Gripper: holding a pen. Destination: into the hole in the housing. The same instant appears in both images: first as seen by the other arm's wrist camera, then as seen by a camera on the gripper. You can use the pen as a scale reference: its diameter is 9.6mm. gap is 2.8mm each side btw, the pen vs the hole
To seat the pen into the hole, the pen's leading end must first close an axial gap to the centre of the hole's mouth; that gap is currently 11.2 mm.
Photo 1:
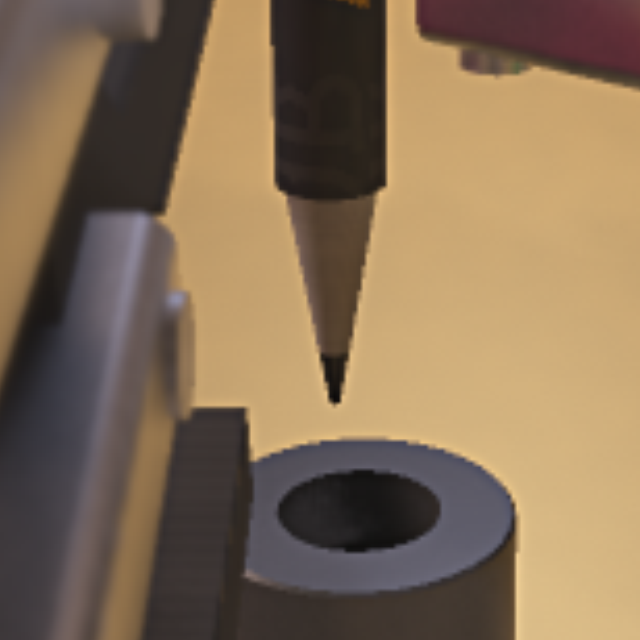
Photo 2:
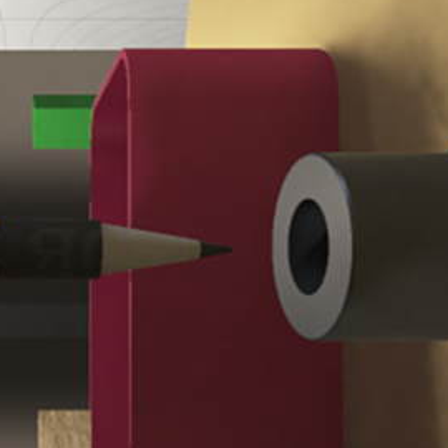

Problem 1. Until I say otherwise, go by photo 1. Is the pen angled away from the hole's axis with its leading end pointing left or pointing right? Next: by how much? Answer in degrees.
0°
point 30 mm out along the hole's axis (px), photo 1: [355, 204]
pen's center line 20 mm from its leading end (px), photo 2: [104, 249]
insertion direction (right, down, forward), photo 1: [-0.01, 0.93, 0.37]
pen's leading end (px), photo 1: [335, 402]
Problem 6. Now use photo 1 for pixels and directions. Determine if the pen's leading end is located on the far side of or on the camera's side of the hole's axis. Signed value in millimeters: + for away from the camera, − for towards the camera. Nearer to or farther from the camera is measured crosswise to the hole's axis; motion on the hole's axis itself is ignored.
-0.2
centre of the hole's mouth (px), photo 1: [359, 509]
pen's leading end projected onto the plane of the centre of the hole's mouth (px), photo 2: [301, 249]
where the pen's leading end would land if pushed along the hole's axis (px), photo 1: [337, 511]
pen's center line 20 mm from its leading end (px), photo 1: [331, 192]
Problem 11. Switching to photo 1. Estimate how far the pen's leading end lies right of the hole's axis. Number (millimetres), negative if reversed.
-2.0
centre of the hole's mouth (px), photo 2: [307, 246]
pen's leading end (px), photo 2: [231, 249]
